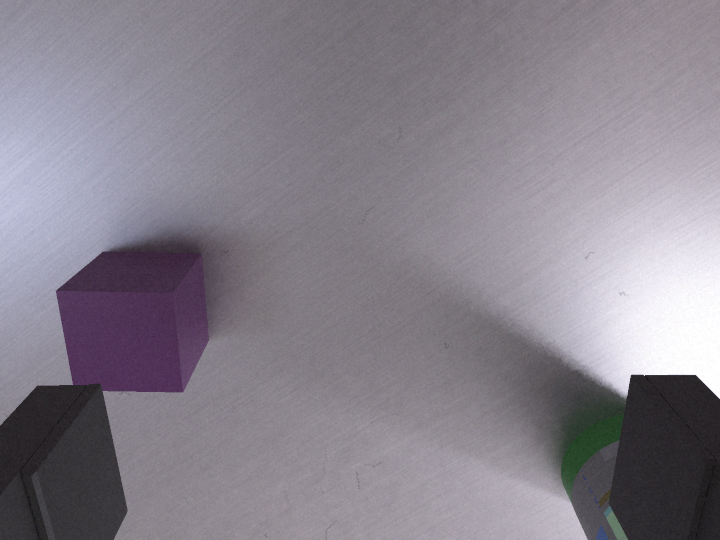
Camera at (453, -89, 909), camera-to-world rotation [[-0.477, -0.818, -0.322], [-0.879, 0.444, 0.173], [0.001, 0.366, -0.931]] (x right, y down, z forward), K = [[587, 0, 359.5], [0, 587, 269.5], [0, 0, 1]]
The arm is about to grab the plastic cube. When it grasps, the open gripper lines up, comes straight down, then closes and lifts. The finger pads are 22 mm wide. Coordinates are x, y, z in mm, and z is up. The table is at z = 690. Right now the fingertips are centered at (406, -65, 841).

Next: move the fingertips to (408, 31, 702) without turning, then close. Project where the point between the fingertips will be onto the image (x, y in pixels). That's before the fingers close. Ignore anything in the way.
(143, 309)

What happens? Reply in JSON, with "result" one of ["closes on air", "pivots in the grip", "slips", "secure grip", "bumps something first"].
{"result": "secure grip"}

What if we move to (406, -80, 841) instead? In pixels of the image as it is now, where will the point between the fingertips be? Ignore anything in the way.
(466, 400)

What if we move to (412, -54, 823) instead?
(291, 375)
